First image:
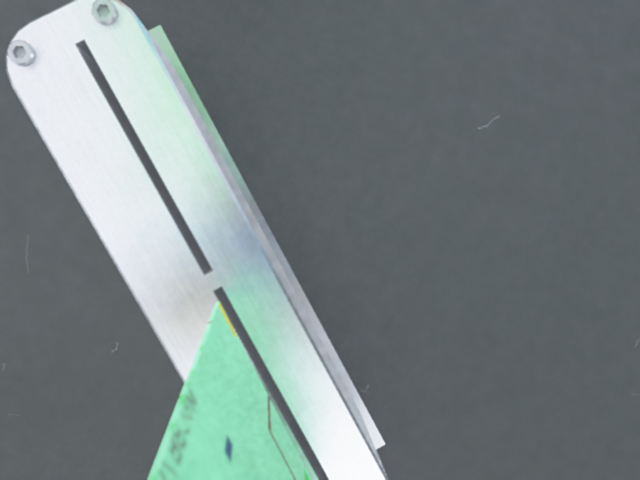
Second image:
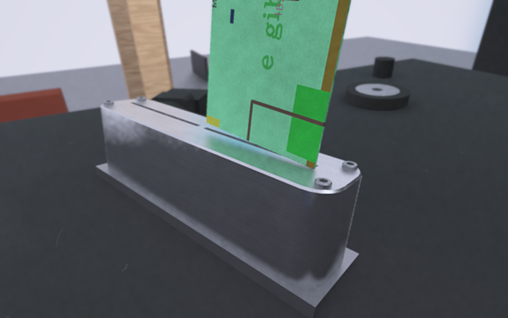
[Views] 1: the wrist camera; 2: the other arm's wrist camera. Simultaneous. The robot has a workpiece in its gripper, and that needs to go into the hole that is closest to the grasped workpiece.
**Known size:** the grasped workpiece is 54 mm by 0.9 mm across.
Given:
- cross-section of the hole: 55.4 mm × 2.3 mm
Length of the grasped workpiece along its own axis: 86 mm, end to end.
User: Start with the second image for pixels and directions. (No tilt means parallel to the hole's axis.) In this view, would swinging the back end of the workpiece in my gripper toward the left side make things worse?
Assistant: No

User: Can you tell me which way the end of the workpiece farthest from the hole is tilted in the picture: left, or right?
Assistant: Right

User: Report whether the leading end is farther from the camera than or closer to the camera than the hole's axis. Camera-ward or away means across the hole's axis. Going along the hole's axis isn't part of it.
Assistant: closer

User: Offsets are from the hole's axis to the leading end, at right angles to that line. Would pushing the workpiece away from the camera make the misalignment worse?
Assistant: No
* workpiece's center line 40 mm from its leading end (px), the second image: (267, 27)
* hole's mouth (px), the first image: (276, 394)
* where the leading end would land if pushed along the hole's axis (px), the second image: (253, 146)
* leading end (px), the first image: (272, 406)
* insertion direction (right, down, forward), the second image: [-0.07, 0.92, 0.38]
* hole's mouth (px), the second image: (253, 144)
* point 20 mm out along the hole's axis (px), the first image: (276, 435)

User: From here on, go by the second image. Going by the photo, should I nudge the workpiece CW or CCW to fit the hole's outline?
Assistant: Nudge it 2° CCW.
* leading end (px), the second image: (253, 142)
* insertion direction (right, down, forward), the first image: [-0.09, -0.07, 0.99]
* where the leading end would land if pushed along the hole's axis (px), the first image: (272, 404)
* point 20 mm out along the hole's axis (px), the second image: (257, 92)
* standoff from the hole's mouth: 1.6 mm

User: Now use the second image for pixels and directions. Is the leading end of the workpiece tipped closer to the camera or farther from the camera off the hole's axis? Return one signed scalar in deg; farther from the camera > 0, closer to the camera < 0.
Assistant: 2

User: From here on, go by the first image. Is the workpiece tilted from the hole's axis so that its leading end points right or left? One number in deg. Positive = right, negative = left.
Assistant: -1
